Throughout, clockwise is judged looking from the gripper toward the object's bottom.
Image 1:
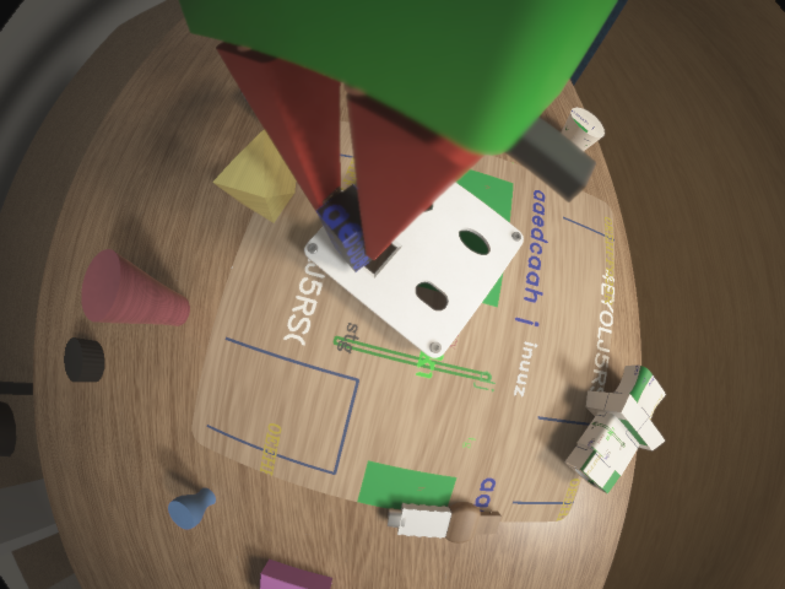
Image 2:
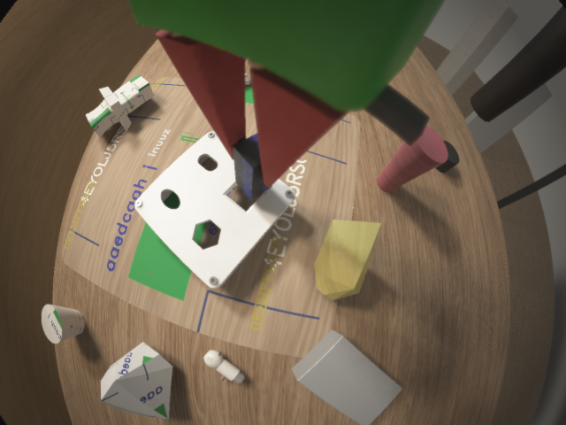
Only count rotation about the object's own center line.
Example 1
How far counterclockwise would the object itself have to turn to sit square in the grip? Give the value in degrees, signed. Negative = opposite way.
11.3
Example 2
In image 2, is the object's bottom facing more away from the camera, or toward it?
Away
